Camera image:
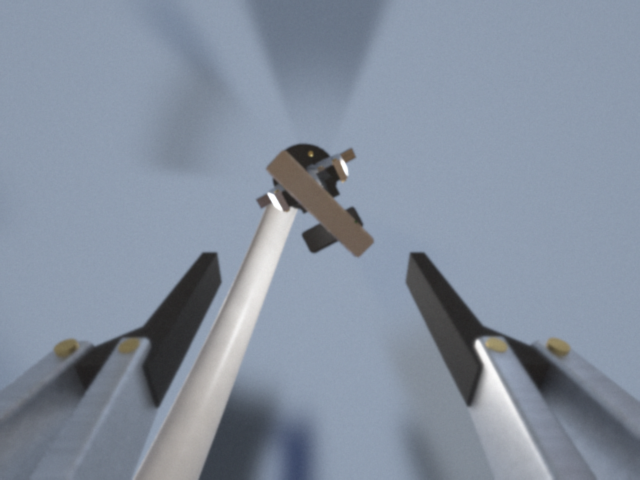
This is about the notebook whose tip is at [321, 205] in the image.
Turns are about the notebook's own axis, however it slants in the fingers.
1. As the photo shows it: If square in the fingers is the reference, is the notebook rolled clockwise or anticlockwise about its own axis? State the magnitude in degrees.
18° anticlockwise
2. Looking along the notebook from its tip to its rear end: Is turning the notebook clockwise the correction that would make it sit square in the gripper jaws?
yes
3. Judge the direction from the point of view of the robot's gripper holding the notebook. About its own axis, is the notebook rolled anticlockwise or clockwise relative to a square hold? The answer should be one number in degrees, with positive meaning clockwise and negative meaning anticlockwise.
18
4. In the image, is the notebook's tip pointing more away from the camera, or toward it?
toward
